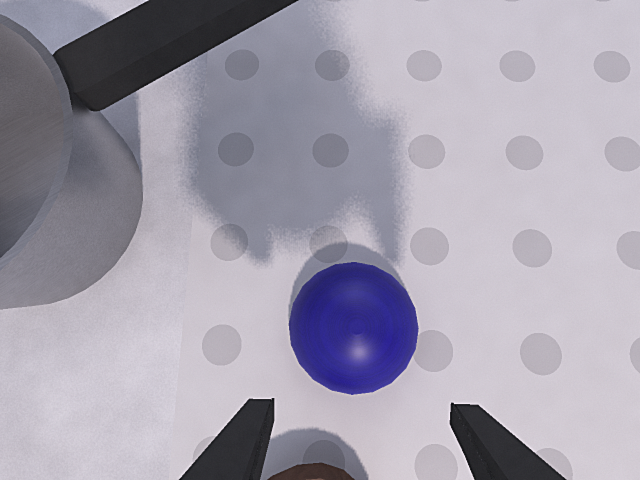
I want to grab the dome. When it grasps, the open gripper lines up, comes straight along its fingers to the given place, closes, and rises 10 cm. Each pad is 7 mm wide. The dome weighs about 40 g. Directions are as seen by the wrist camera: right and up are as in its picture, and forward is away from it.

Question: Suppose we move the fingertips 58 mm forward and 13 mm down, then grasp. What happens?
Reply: A finger catches its edge, and pushes it aside.

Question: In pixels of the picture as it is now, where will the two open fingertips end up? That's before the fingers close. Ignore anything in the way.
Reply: (288, 383) and (407, 386)

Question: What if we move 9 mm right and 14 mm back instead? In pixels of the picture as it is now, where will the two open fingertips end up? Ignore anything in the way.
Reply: (299, 430) and (498, 435)

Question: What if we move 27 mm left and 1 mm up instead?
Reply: (188, 405) and (363, 410)
